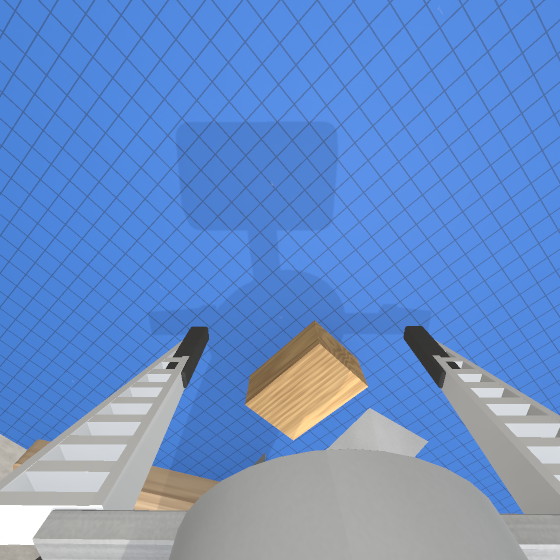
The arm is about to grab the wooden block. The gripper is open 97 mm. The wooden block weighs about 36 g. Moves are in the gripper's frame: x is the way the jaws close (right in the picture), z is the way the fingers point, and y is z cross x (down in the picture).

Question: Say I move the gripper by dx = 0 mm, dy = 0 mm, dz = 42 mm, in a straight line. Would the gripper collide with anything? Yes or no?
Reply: Yes

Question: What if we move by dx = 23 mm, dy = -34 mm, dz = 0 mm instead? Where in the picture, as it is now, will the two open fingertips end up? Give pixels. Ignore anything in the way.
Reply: (250, 268) and (465, 266)

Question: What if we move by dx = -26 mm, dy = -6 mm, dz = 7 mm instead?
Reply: (162, 316) and (349, 316)

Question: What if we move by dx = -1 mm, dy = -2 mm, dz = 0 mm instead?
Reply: (207, 329) and (402, 328)

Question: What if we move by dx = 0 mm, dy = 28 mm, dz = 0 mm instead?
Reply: (214, 377) and (396, 377)
